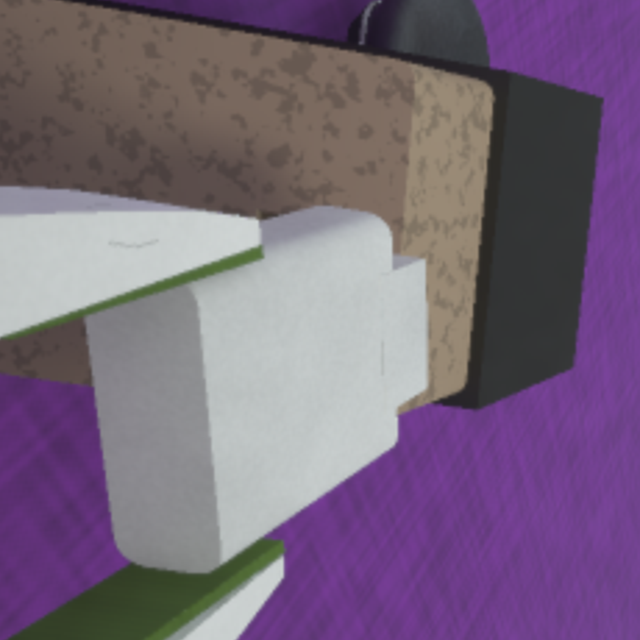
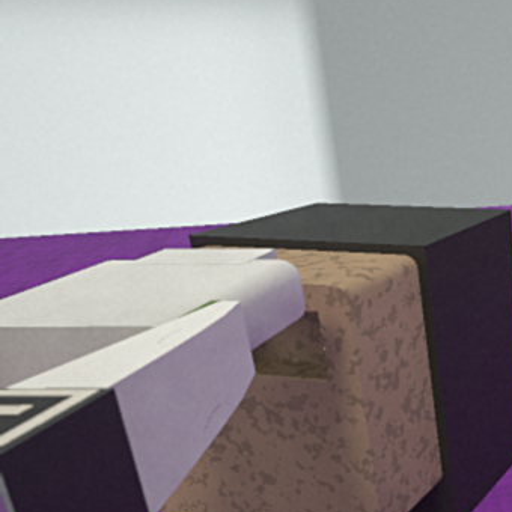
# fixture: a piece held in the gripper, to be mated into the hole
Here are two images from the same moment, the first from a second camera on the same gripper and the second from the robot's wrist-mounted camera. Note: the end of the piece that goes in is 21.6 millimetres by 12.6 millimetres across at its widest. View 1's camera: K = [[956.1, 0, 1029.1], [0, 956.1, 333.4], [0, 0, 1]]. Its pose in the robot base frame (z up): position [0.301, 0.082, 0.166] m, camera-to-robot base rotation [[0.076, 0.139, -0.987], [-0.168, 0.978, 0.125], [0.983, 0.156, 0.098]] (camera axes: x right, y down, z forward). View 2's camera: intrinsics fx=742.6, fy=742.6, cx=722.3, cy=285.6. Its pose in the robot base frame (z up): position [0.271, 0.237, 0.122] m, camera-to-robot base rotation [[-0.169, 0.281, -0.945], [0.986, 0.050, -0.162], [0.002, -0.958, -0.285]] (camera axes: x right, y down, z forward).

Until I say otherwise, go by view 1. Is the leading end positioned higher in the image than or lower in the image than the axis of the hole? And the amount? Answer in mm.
lower, 5.6 mm
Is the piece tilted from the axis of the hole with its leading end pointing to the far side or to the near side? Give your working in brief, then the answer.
Leading end at [387, 316]
30 mm back along its center line: [240, 386]
If it were straight, that would be at [247, 345]
The difference has a component of 22.0 px to the far side
At about 8.24 px/mm, that's 22.0 / 8.24 = 2.7 mm
Its rear end leans asin(2.7 / 30) = 5° that way, so its leading end points to the near side
=> near side
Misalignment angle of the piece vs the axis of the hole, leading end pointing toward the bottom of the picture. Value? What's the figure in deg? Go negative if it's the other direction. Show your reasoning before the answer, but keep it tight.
Leading end at [387, 316]
30 mm back along its center line: [240, 386]
If it were straight, that would be at [247, 345]
The difference has a component of 39.5 px toward the bottom of the picture
At about 8.02 px/mm, that's 39.5 / 8.02 = 4.9 mm
Its rear end leans asin(4.9 / 30) = 9° that way, so its leading end points toward the top of the picture
=> -9
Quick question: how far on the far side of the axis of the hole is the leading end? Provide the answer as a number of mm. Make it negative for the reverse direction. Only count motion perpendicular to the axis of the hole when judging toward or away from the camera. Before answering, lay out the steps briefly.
View 1: leading end at [387, 316], hole at [304, 295]
View 2: leading end at [229, 277], hole at [271, 343]
Let g be the gap along the axis, d the offset away from view 1's camera, and s the offset downward in view 1
s ≈ 5.6 mm
In view 1 it looks -9.5 mm out along the axis: 0.55 g + 0.84 d - 0.02 s = -9.5
In view 2 it looks 0.2 mm out along the axis: 0.71 g + 0.07 d - 0.7 s = 0.2
Solving: g = 7.4 mm, d = -16.0 mm
=> -16.0
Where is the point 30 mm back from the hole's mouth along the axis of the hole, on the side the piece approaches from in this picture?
[151, 317]
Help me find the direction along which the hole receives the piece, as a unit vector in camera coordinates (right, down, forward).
[-0.08, -0.14, 0.99]
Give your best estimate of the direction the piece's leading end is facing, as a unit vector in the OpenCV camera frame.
[-0.02, -0.31, 0.95]
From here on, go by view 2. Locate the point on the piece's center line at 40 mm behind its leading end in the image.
[66, 357]
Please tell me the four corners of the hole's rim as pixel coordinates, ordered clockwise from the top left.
[215, 306], [316, 312], [327, 380], [228, 372]
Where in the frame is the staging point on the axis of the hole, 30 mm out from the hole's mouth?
[147, 402]
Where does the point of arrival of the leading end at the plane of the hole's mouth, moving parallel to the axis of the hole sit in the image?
[257, 268]
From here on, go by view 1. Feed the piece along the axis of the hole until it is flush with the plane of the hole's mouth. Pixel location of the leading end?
[414, 311]
